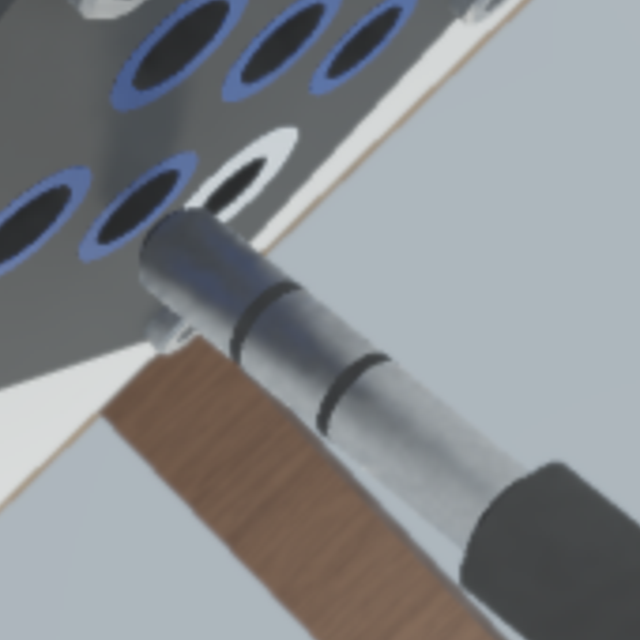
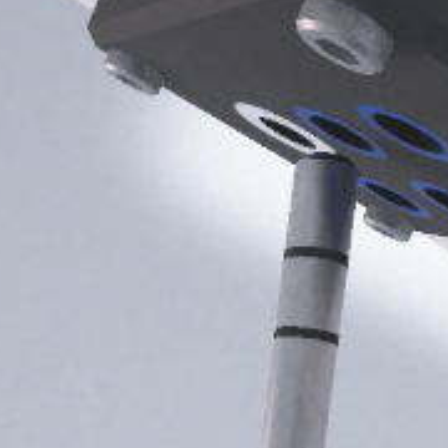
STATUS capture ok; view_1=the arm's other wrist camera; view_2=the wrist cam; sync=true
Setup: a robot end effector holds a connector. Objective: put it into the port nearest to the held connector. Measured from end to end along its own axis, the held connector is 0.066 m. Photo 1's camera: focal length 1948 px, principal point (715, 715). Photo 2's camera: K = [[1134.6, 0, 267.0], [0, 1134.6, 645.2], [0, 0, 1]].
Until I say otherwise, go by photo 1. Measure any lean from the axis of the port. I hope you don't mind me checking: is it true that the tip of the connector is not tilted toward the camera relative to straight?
Yes

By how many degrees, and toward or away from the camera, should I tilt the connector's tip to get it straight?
19.0 degrees, toward the camera.

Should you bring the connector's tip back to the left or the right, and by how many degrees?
The right, 6.8°
